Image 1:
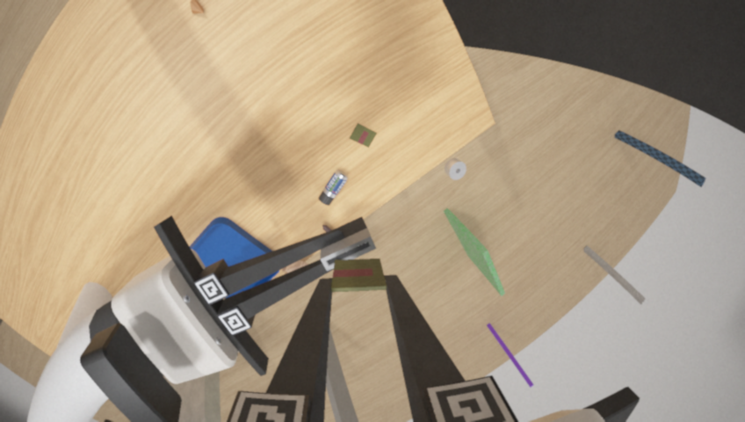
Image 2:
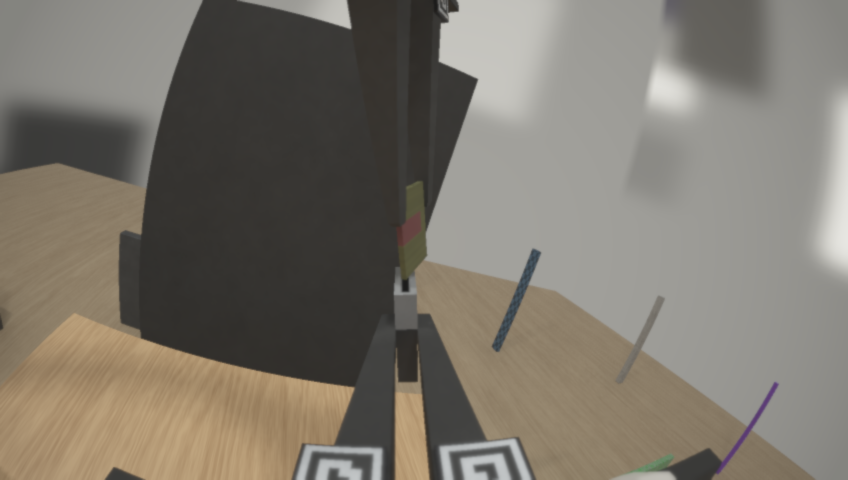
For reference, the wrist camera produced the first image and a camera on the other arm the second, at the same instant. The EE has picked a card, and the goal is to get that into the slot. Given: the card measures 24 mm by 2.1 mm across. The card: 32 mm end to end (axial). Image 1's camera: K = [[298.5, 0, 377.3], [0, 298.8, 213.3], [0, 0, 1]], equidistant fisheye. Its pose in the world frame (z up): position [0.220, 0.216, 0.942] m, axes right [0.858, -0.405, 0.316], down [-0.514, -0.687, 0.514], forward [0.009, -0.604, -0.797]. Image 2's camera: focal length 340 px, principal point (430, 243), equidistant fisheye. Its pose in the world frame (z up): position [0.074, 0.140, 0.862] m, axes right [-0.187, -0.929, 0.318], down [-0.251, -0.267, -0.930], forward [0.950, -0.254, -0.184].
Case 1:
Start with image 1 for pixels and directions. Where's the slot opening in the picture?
(348, 254)

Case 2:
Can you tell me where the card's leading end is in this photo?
(357, 260)

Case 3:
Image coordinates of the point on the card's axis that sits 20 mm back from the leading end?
(358, 277)

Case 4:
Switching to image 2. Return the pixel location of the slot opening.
(405, 279)

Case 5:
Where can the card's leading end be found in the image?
(415, 267)

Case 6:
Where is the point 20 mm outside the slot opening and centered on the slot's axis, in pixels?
(404, 229)

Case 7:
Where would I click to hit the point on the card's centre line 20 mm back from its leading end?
(411, 217)

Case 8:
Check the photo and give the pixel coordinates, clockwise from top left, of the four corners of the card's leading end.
(422, 256), (427, 256), (406, 279), (401, 279)

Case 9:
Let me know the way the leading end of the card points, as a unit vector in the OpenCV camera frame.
[0.06, 0.94, 0.32]

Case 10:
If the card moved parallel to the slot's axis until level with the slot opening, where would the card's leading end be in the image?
(415, 276)

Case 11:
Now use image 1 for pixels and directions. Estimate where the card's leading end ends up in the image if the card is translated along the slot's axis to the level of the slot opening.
(356, 257)

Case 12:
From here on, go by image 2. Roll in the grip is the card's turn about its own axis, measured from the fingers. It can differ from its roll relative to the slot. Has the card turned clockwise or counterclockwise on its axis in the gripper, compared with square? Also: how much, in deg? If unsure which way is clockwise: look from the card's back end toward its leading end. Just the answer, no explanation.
1° clockwise

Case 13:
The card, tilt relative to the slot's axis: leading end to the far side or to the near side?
far side

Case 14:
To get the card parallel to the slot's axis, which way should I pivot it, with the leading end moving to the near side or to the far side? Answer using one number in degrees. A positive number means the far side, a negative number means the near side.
-4

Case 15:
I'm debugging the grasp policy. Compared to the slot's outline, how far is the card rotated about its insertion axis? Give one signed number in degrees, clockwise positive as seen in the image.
22°

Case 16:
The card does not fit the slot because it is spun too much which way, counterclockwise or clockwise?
clockwise

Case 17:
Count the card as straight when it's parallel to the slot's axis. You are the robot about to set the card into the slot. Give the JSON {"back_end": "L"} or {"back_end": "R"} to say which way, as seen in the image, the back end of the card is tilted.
{"back_end": "L"}

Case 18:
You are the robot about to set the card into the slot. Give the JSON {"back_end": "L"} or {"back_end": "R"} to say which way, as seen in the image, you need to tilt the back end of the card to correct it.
{"back_end": "R"}

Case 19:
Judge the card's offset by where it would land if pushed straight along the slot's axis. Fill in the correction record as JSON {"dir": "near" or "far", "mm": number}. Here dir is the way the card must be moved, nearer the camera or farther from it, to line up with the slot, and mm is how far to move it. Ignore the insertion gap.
{"dir": "near", "mm": 3.1}

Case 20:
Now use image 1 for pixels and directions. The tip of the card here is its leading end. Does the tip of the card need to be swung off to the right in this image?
No.

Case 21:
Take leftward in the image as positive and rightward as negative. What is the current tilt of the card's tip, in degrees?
-5°
